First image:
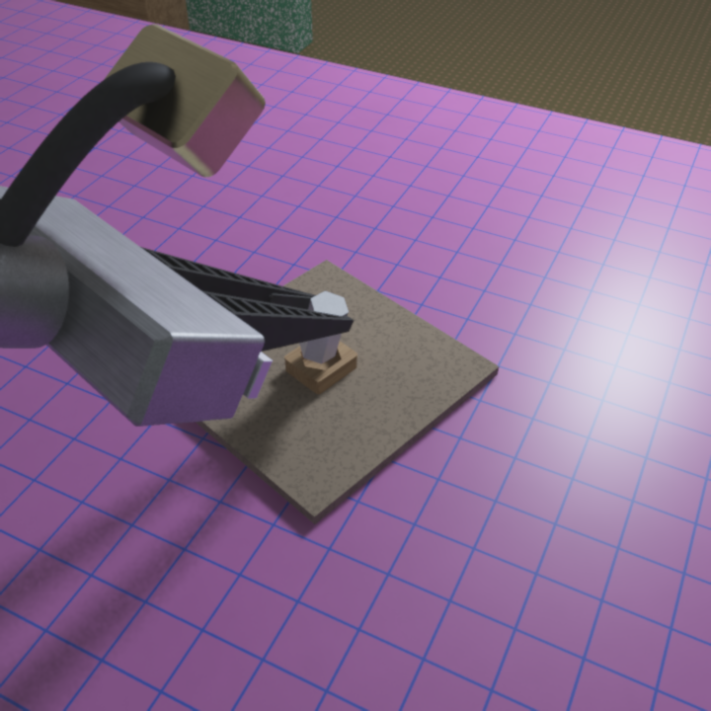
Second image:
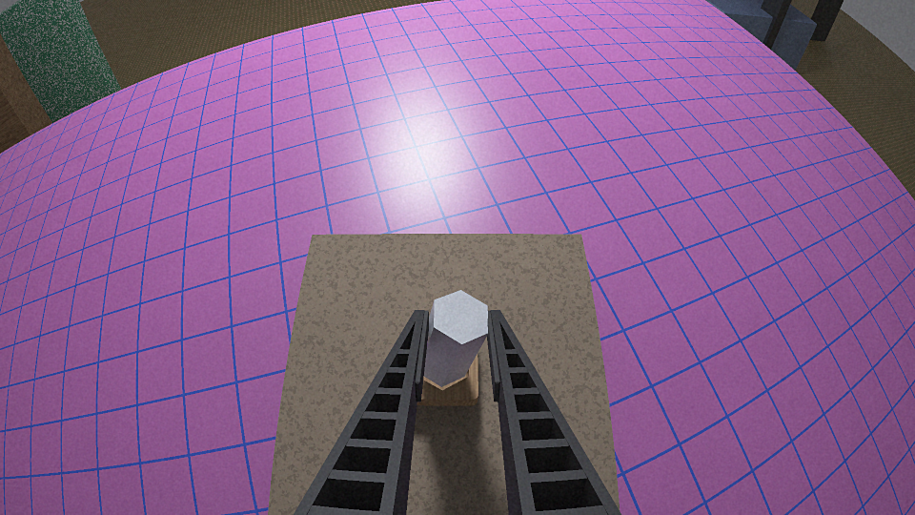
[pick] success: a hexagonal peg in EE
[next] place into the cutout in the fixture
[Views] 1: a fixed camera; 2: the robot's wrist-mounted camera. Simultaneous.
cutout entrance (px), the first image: (320,355)
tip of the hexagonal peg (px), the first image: (317,349)
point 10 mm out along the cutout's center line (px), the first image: (320,342)
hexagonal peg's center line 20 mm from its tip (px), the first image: (323,326)
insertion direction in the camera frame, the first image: [0.00, 0.72, 0.69]
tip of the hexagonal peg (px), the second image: (441,362)
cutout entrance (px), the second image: (442,362)
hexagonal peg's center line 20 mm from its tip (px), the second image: (451,339)
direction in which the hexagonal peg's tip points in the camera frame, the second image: [-0.21, 0.62, 0.75]
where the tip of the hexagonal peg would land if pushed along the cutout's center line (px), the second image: (442,367)
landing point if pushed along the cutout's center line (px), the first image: (317,357)
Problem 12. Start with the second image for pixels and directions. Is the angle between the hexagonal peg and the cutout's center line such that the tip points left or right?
left
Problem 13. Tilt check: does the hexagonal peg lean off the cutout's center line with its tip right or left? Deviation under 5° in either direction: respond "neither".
left
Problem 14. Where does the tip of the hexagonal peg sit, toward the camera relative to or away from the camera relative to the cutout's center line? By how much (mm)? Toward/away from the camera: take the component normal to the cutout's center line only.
2.6 mm toward
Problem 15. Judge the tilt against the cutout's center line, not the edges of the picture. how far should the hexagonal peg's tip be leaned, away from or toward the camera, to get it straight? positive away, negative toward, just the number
+4°
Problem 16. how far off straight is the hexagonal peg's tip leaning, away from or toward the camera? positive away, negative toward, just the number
-4°
